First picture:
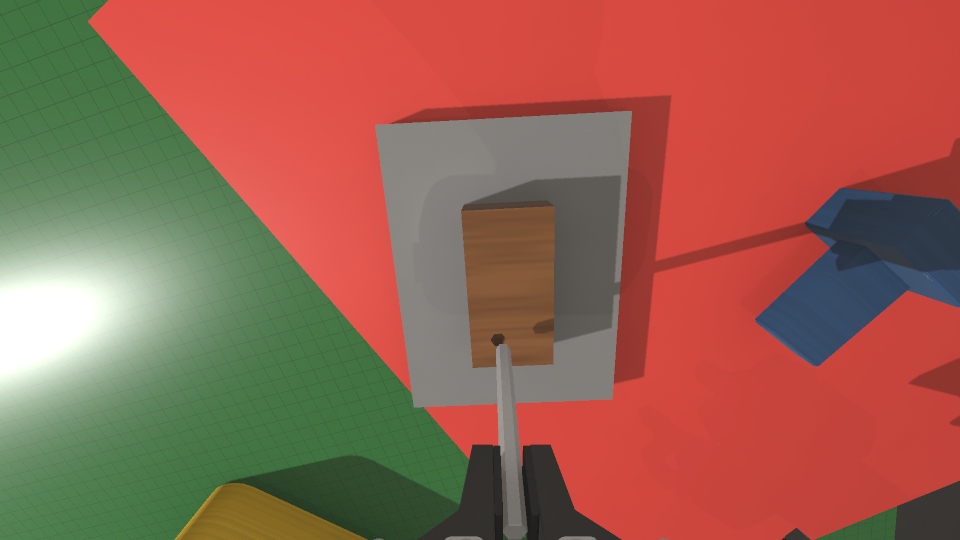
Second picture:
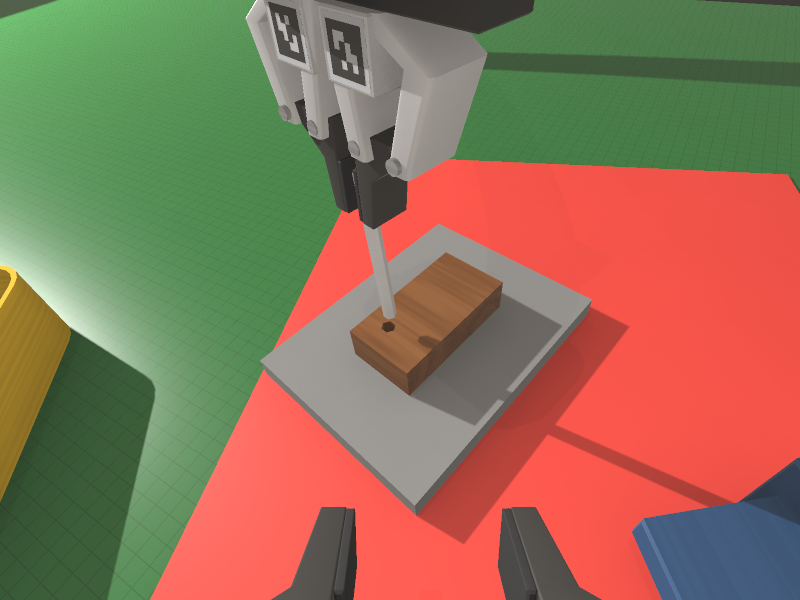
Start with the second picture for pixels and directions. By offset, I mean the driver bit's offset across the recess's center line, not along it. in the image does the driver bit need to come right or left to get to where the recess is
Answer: left

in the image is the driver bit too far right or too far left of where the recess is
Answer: too far right

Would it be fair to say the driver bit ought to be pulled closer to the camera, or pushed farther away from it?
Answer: pushed

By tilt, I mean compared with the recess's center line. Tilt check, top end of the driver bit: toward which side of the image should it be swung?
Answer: Right

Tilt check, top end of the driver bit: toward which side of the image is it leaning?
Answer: Left

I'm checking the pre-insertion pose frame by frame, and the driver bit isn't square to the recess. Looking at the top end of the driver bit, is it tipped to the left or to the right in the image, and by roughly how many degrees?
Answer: To the left, about 2.2°

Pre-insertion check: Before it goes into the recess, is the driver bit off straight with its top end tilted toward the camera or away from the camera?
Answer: Its top end is tilted 1.5° toward the camera.

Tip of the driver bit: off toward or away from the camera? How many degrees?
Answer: Away, 1.5°

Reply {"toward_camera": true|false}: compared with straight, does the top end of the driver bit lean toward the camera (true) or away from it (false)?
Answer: {"toward_camera": true}
